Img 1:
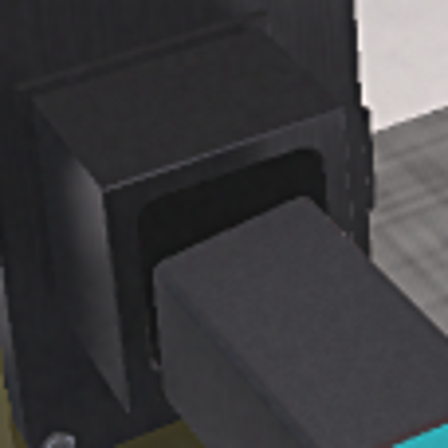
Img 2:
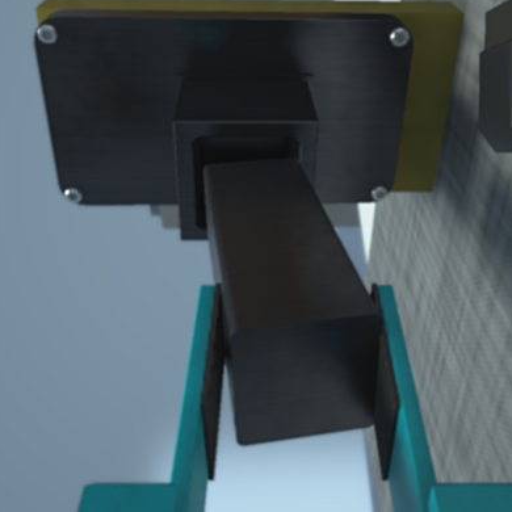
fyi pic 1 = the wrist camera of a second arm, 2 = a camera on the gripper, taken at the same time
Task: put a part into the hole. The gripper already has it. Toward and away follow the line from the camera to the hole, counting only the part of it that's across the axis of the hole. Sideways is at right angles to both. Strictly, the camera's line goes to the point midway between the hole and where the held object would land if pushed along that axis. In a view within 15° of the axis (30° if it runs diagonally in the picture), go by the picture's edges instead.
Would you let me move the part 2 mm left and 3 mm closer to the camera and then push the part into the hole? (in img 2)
Not yet. Swing the part's back end 7 degrees left and 5 degrees farther from the camera, pivoting on its tip. Then make that move, and slide it straight in.
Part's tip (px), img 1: [237, 296]
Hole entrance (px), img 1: [237, 259]
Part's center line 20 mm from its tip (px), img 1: [303, 370]
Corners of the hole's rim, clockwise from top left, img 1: [136, 208], [319, 144], [330, 307], [155, 376]
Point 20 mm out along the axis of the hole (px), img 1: [290, 323]
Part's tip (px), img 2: [253, 204]
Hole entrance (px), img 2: [246, 184]
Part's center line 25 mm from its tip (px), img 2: [265, 245]
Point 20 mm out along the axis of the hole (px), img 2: [247, 220]
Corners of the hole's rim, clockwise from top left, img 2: [191, 138], [300, 137], [295, 227], [195, 228]
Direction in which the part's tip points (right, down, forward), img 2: [-0.17, -0.40, 0.90]
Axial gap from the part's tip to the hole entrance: 6 mm
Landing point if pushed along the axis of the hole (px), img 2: [252, 193]
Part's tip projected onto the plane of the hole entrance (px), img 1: [221, 276]
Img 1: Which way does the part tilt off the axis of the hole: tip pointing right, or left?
Left
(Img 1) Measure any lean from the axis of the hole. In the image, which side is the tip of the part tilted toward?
Left
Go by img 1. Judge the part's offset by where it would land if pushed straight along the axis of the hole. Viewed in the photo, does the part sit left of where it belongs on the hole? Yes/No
Yes
